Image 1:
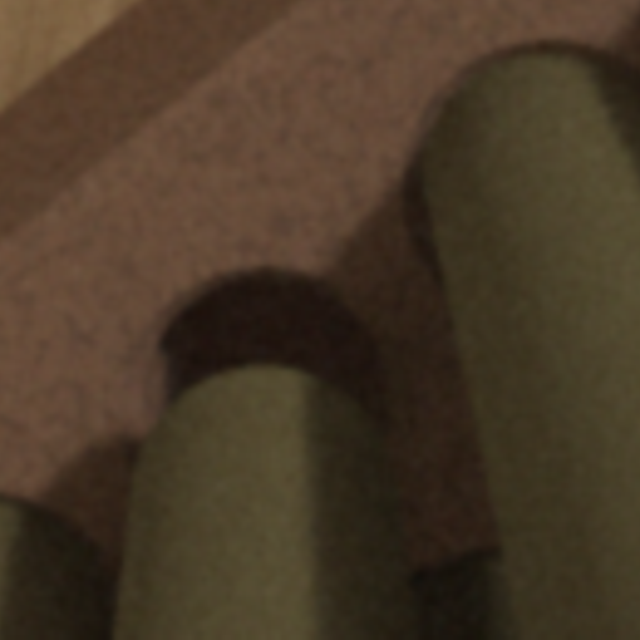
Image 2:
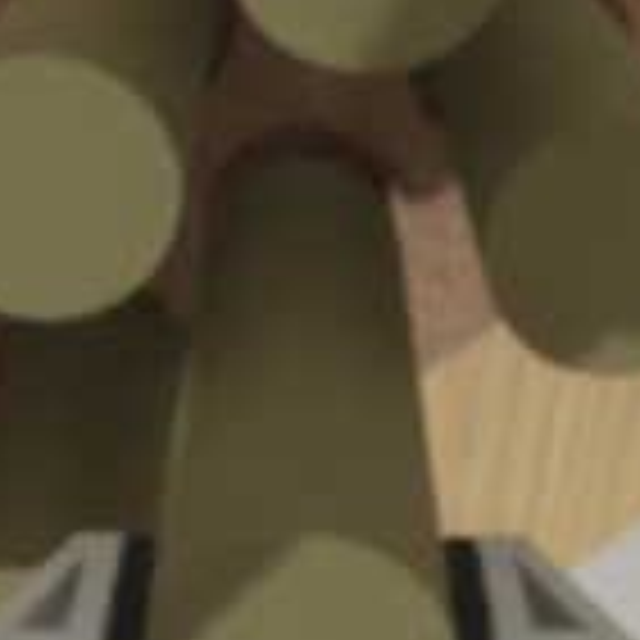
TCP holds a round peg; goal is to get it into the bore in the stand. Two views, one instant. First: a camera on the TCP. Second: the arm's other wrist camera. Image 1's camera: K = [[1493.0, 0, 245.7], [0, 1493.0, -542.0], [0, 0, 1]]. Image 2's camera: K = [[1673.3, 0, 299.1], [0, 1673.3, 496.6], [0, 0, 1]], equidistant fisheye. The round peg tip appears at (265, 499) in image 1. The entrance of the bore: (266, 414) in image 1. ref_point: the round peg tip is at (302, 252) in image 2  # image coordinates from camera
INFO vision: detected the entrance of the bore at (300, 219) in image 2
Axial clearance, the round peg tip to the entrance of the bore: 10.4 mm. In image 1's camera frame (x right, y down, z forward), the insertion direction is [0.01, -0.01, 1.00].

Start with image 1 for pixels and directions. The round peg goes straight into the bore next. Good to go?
Yes. It's lined up and straight, so push it straight in.
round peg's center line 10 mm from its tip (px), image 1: (265, 596)
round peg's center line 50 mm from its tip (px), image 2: (300, 470)
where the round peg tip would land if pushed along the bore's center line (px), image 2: (301, 219)
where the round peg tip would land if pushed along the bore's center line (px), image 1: (264, 414)
